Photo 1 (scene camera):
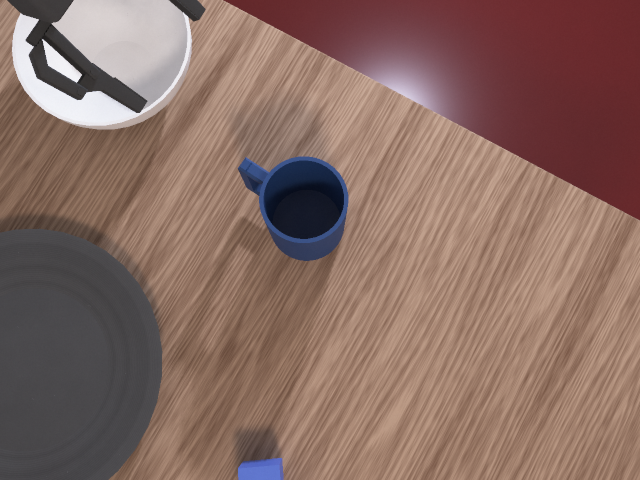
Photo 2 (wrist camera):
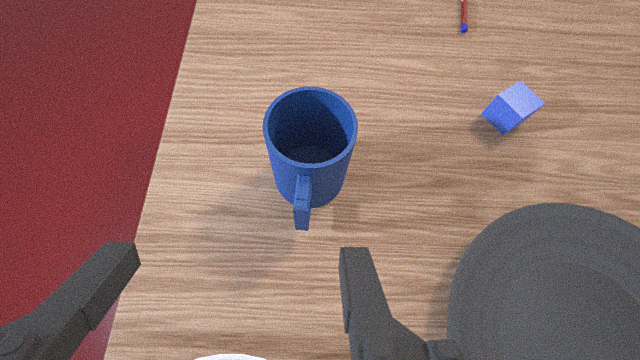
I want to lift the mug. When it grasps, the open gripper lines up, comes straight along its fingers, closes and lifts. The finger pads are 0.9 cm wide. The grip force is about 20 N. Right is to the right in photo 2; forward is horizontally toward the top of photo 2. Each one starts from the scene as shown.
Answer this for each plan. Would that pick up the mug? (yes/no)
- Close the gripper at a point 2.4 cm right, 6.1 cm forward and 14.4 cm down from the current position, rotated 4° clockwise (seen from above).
yes
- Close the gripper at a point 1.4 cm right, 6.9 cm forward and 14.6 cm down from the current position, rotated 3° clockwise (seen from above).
yes
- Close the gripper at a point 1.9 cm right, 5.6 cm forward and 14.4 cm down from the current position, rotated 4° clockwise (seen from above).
yes
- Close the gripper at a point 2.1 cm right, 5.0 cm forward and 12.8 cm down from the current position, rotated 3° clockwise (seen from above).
yes
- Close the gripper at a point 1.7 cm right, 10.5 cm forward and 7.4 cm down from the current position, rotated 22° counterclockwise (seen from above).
no
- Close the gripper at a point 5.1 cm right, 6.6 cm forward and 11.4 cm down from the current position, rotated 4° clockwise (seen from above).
no
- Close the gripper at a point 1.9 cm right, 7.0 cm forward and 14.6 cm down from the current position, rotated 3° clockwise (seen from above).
yes
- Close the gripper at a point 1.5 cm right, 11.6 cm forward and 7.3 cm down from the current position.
no
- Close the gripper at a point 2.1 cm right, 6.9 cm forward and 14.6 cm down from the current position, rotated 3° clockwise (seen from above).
yes
